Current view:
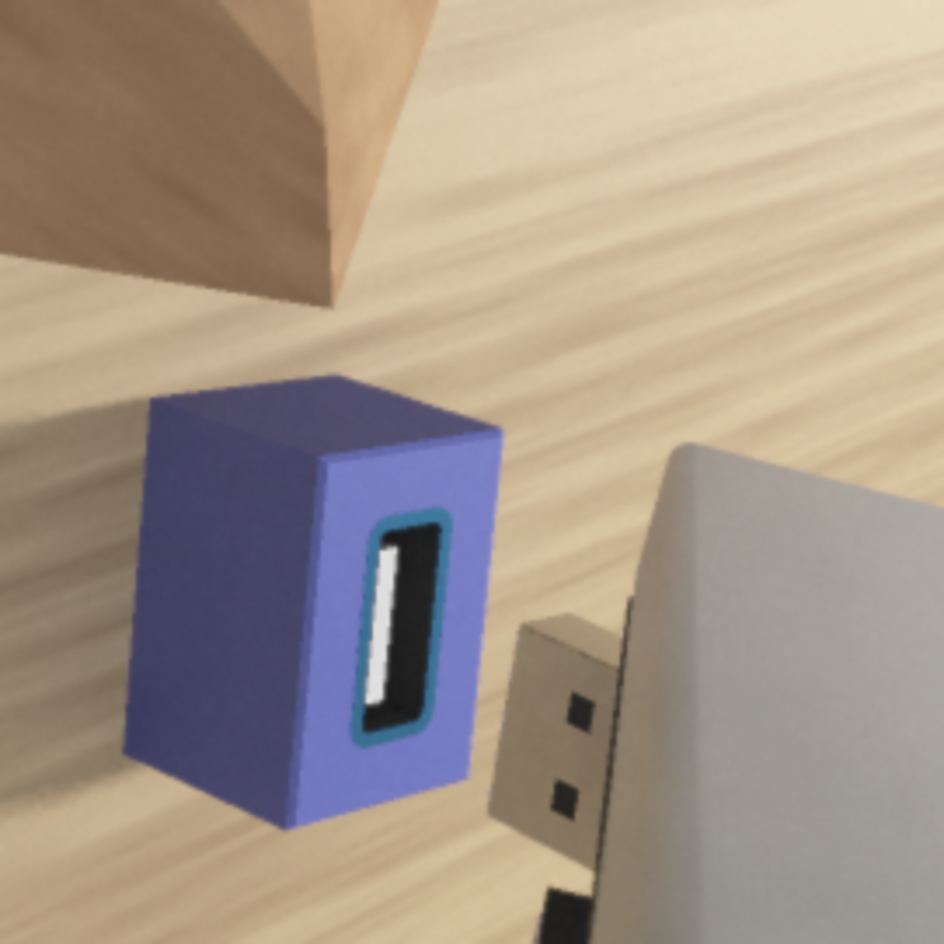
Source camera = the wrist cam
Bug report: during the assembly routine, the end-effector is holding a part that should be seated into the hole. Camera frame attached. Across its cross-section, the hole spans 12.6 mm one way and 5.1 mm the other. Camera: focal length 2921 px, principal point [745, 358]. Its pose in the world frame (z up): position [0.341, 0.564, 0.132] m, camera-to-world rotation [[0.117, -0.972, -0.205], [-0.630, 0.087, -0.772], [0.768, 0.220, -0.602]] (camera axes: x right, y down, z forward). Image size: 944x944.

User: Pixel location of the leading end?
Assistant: [526, 713]

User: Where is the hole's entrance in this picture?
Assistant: [401, 627]

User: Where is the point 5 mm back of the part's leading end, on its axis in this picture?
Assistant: [590, 744]

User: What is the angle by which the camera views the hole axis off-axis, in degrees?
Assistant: 48

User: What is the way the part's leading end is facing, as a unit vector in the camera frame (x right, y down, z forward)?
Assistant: [-0.76, -0.29, 0.58]

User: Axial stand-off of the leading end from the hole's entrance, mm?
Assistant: 10.6 mm

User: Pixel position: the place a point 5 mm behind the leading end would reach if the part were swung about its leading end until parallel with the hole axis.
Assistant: [590, 738]

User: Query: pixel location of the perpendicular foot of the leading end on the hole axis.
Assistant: [530, 678]

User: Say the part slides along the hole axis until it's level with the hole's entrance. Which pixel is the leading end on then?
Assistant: [397, 660]

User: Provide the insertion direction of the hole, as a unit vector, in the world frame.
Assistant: [0.00, 0.00, -1.00]

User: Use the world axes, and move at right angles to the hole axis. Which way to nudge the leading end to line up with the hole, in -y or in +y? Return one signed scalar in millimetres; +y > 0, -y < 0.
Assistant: 0.0

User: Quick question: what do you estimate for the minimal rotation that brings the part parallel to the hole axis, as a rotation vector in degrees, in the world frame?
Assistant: [-1, 4, 0]

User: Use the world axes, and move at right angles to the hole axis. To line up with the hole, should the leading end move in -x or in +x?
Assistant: +x

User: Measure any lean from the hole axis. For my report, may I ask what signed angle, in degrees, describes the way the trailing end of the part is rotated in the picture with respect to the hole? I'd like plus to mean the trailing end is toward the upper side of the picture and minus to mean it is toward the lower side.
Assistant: -3°

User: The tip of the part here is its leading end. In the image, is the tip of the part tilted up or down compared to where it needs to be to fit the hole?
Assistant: up

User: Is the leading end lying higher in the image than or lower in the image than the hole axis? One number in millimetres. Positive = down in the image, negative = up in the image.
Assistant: 1.9

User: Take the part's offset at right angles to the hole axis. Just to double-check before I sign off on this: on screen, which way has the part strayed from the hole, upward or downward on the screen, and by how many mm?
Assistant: Downward, 1.9 mm

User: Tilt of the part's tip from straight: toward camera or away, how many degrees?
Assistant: Toward, 2°

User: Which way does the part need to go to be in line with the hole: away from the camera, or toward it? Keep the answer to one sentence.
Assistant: It needs to go toward the camera.

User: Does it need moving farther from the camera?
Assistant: No.

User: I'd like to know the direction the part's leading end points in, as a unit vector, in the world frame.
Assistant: [0.07, 0.01, -1.00]

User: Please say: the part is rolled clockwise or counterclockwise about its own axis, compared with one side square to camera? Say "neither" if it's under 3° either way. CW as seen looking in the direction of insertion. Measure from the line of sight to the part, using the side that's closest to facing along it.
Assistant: Counterclockwise
